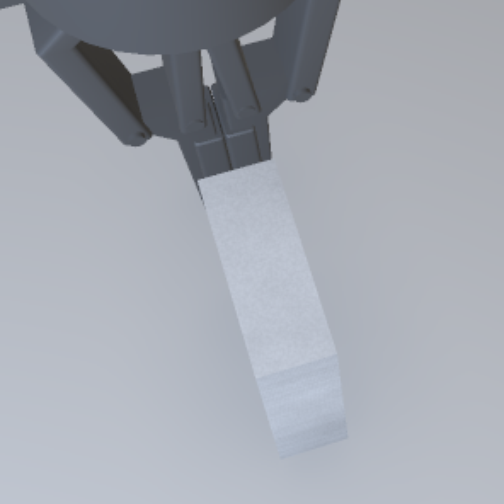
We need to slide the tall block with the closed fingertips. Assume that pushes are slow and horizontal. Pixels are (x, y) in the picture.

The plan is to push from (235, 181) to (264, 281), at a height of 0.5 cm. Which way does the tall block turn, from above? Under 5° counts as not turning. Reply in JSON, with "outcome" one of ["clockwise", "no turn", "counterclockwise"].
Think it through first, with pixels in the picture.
In the picture, it goes mostly down.
The center of mass is at (277, 317). Projected to the push's height, it's at (286, 355).
The push's line passes through the center of mass.
Pushing down, through the center of mass, slides it with almost no turn.
Answer: {"outcome": "no turn"}
